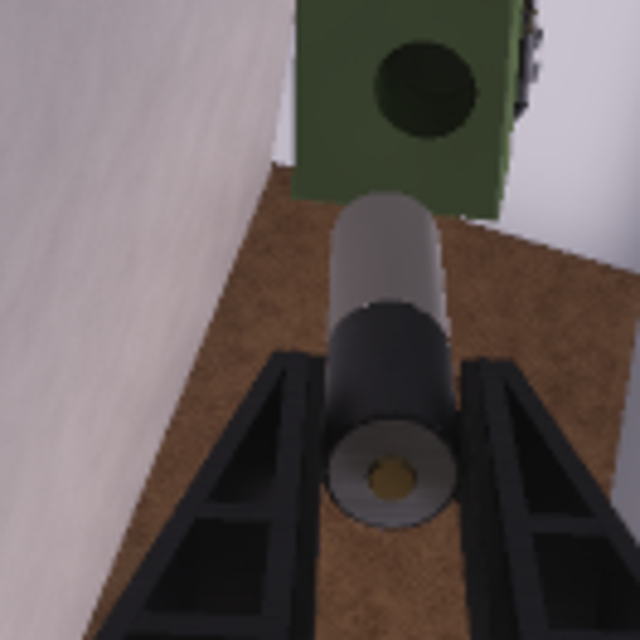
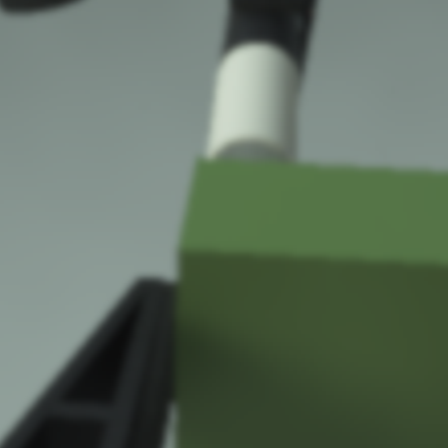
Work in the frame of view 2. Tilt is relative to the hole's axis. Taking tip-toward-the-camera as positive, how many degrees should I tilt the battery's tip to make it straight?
10 degrees

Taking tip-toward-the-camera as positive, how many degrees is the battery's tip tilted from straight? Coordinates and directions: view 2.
-10 degrees

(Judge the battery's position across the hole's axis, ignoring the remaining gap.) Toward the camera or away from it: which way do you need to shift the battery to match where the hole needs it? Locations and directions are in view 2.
Toward

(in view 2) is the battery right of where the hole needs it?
no
